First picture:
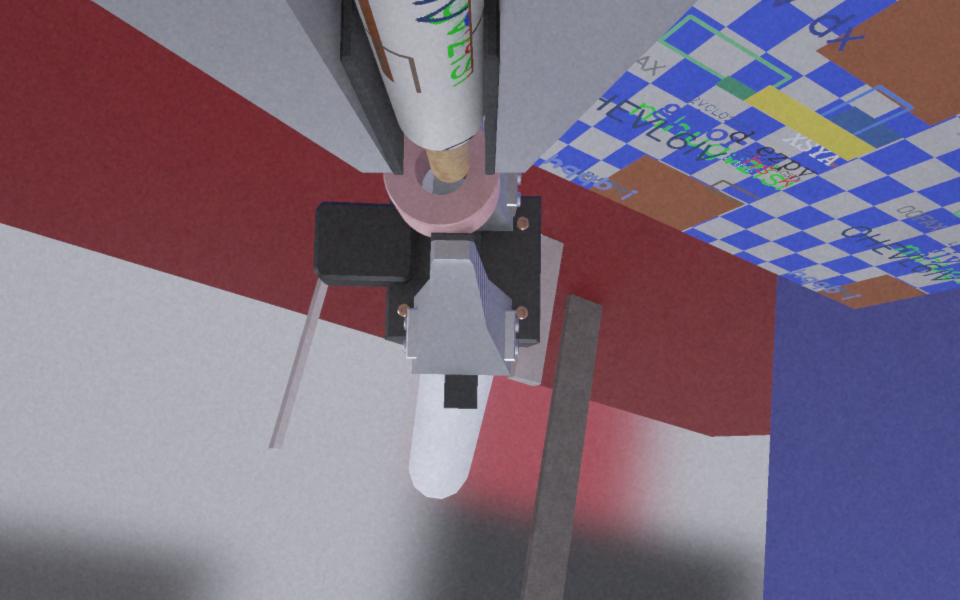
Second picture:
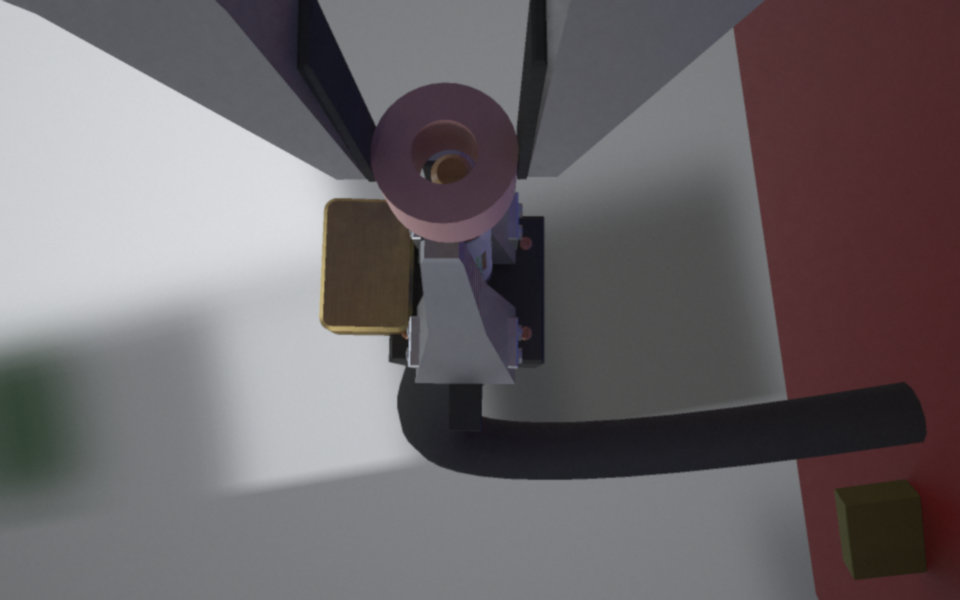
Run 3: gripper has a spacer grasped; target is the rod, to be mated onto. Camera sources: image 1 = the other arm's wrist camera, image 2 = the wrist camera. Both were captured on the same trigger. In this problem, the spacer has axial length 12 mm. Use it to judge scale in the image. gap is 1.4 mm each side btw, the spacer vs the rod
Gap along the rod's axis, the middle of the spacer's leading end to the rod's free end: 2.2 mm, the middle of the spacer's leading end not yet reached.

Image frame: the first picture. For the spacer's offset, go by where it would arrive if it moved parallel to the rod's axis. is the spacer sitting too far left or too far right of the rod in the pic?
too far left

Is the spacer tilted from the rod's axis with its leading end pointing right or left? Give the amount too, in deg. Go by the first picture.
Left, 1 deg

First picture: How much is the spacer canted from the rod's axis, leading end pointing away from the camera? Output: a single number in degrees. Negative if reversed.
1

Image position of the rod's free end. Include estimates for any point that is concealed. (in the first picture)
[450, 165]

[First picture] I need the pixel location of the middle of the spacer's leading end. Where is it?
[441, 169]

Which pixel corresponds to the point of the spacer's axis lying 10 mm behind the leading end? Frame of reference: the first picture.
[445, 184]

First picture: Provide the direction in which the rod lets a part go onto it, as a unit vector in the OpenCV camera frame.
[0.00, -0.11, -0.99]

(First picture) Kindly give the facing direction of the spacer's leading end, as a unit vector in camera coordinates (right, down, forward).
[-0.03, -0.12, -0.99]

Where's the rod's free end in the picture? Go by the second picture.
[451, 172]

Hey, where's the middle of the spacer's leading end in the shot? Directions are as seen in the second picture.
[450, 178]

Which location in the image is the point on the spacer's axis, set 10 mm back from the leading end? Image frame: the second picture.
[445, 156]

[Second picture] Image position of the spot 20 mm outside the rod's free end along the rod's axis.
[442, 125]

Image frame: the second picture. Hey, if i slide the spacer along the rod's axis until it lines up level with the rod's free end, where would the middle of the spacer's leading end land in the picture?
[451, 182]

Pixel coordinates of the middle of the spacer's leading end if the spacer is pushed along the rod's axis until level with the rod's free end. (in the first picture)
[440, 165]

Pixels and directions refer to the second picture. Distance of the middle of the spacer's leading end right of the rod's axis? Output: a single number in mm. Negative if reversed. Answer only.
-0.4
